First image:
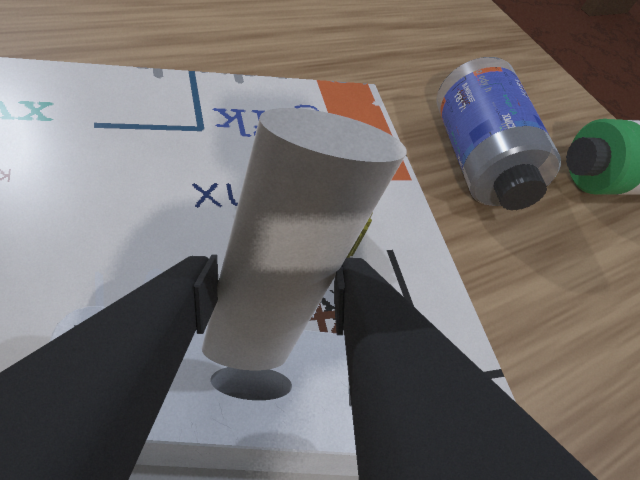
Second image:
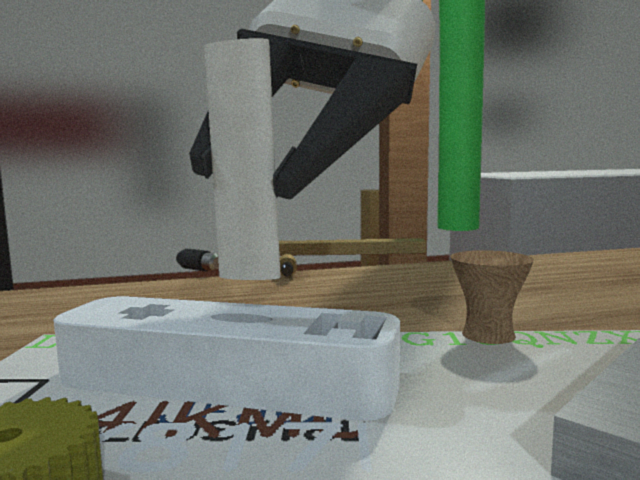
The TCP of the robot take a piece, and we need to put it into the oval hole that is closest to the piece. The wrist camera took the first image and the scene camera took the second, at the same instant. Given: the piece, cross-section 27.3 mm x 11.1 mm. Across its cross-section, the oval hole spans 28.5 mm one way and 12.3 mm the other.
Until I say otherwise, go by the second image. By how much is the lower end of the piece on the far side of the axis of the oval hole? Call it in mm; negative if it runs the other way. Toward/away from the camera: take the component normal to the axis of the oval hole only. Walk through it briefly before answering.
The second image: tip at (249, 276), oval hole at (241, 317)
The first image: tip at (244, 353), oval hole at (252, 382)
Let g be the gap along the axis, d the offset away from the second image's camera, and s the offset to the right in the second image
s ≈ 4.2 mm
In the second image it looks 16.9 mm out along the axis: 0.96 g + 0.29 d = 16.9
In the first image it looks 7.4 mm out along the axis: 0.38 g - 0.69 d - 0.62 s = 7.4
Solving: g = 18.8 mm, d = -4.1 mm
Answer: -4.1
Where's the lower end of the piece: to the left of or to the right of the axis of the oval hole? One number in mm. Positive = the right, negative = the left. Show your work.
Tip at (249, 276), oval hole at (241, 317)
Gap along the axis ≈ 18.9 mm
Pushed straight in, it lands at (251, 320)
Its miss has a component of 9.8 px to the right
Scale that way ≈ 2.35 px/mm
Offset = 9.8 / 2.35 = 4.2 mm
Answer: 4.2
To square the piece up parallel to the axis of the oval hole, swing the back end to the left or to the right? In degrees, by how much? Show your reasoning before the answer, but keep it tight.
Tip at (249, 276)
50 mm back along its center line: (242, 157)
If it were straight, that would be at (245, 157)
The difference has a component of 2.3 px to the left
At about 2.48 px/mm, that's 2.3 / 2.48 = 0.9 mm
Its back end leans asin(0.9 / 50) = 1° that way, so its tip points to the right
Answer: Right, 1 degree
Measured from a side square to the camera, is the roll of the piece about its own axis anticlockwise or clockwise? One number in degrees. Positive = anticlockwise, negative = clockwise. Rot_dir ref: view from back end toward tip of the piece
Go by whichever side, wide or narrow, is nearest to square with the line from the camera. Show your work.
Across its tip, its midline runs from (221, 276) to (279, 277)
Square to the camera, that would run from (217, 279) to (281, 274)
So it's rolled about 24° clockwise
Answer: -24
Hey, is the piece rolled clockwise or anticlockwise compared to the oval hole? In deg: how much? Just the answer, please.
0 degrees
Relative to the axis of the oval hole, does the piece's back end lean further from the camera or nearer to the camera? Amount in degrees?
Further, 1 degree
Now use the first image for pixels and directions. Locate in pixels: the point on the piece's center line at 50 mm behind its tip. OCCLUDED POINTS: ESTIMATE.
(279, 269)
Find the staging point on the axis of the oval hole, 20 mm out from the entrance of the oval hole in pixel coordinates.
(262, 359)
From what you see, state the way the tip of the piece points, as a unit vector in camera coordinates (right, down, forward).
[-0.28, 0.57, 0.77]
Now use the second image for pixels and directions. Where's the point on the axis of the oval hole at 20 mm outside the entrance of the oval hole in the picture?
(239, 272)
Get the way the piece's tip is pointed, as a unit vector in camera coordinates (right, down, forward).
[0.04, 0.99, 0.15]
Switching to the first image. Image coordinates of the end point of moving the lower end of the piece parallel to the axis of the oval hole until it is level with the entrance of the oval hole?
(236, 375)
